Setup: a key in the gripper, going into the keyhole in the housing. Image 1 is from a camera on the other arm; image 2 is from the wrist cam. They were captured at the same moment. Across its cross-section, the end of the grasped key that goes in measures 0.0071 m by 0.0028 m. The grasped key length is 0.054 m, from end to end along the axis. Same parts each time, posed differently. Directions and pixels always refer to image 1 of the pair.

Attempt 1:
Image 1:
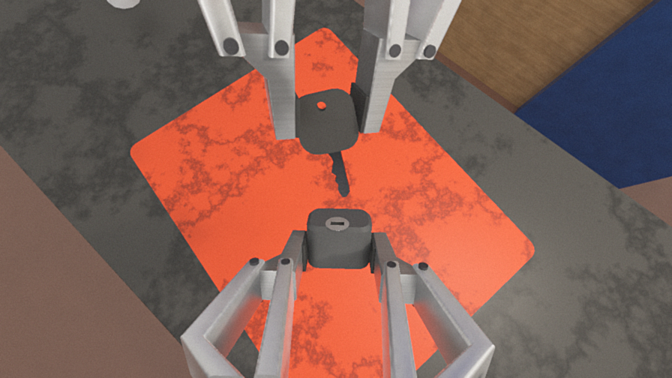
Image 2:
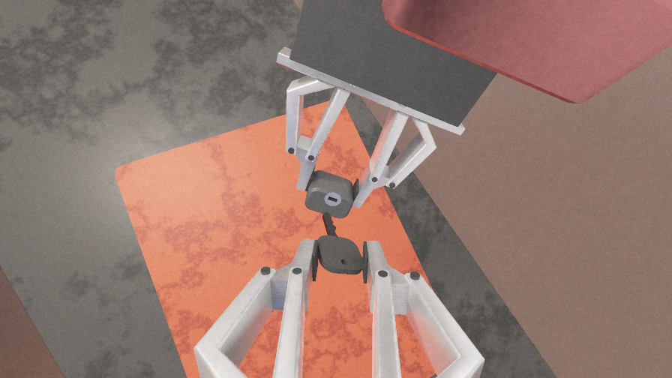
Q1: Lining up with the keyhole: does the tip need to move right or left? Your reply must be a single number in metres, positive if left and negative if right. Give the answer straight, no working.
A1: +0.004

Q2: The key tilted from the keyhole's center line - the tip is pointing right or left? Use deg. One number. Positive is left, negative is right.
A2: -13.4

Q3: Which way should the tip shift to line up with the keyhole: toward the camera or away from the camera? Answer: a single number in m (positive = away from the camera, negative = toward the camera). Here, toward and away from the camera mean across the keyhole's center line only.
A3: -0.002
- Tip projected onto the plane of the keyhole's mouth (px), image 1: (343, 221)
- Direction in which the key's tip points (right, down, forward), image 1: [0.22, 0.81, 0.54]

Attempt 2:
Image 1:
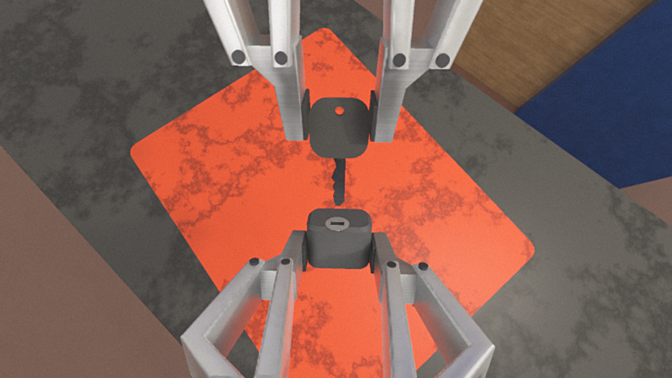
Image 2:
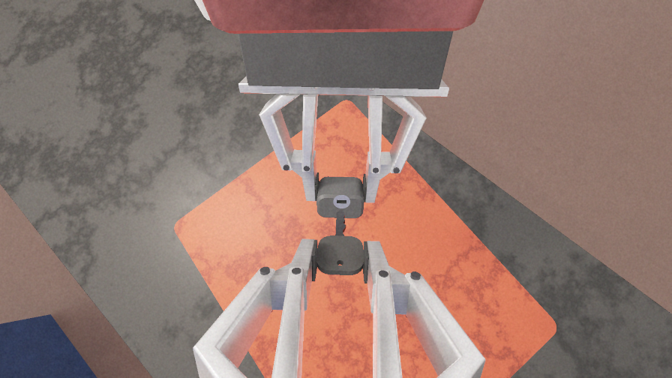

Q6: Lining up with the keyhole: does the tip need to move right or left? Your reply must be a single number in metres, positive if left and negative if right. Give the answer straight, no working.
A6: 0.000

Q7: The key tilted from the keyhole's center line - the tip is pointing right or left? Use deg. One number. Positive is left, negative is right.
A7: 0.0

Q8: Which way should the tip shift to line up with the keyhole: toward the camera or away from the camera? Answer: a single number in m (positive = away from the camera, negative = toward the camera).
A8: 0.000
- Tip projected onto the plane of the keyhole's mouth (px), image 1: (337, 223)
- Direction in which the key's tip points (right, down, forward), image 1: [-0.02, 0.89, 0.45]

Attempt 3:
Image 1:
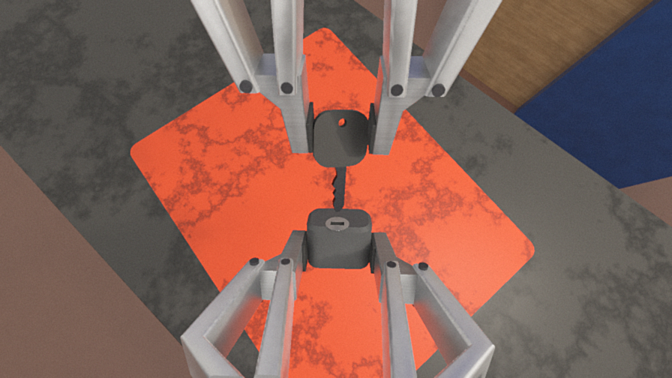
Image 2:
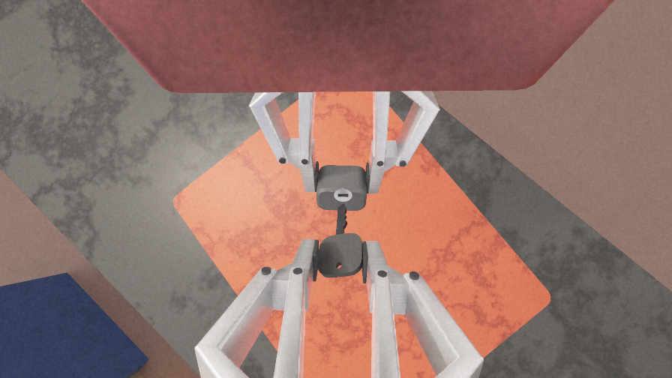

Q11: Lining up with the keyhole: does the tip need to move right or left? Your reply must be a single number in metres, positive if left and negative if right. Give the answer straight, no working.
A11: 0.000

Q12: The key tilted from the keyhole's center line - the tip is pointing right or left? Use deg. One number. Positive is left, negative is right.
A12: +1.7

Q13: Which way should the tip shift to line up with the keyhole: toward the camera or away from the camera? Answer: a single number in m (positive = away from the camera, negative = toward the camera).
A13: -0.004
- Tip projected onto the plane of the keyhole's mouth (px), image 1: (336, 219)
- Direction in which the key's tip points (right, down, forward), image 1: [-0.05, 0.89, 0.45]
